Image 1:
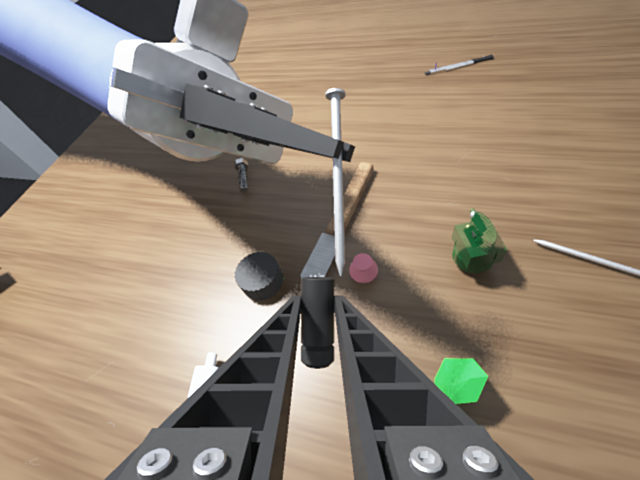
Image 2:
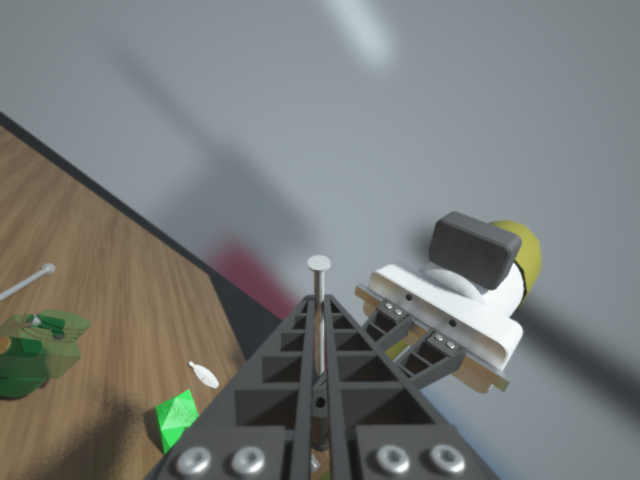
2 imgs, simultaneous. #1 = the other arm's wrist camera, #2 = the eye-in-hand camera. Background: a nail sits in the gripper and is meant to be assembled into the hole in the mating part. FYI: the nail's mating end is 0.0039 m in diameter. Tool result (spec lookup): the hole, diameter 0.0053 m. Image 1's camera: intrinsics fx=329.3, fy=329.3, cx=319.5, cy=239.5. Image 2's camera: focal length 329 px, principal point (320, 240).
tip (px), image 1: (340, 275)
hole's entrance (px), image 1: (317, 277)
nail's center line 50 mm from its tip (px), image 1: (337, 154)
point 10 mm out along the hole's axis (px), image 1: (318, 254)
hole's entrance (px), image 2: (320, 402)
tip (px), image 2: (319, 376)
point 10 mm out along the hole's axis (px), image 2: (319, 390)
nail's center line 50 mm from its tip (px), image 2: (319, 310)
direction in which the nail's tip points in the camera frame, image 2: [0.00, 0.80, 0.60]
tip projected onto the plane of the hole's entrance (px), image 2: (319, 377)
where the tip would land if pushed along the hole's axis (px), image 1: (340, 279)
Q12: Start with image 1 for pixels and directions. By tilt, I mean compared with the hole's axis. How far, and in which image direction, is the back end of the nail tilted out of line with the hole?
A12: 1.9° to the left
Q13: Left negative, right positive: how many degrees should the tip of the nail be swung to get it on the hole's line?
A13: -1.9°
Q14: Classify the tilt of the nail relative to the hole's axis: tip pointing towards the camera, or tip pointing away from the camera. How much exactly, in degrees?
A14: towards, 0.8 degrees
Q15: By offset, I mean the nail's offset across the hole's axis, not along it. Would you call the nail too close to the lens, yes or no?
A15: Yes
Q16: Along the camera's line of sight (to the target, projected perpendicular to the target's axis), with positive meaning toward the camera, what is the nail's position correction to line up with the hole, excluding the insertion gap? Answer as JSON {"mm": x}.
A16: {"mm": -8.6}
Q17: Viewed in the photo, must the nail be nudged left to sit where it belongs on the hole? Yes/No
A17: Yes
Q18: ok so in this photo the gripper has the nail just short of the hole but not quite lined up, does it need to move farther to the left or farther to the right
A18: farther to the left
